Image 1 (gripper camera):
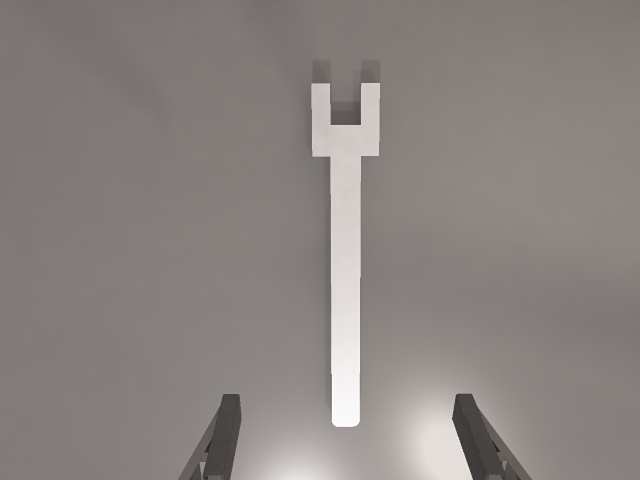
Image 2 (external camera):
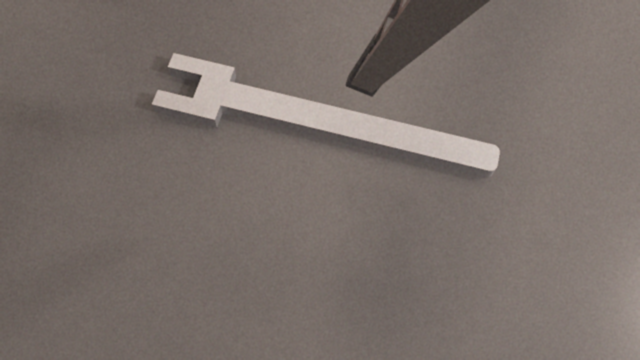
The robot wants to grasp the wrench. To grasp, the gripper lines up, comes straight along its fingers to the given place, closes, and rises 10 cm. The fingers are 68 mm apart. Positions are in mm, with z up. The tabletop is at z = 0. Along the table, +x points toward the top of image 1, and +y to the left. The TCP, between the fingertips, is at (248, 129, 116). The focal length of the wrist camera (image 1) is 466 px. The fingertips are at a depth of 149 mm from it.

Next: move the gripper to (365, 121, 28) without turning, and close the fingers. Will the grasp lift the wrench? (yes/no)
no

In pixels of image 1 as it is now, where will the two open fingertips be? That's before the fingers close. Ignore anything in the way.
(280, 74) and (426, 75)

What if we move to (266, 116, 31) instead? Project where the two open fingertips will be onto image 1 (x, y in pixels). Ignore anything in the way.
(293, 282) and (430, 283)

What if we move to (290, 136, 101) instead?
(223, 268) and (425, 269)

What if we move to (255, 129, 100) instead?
(247, 364) and (441, 364)
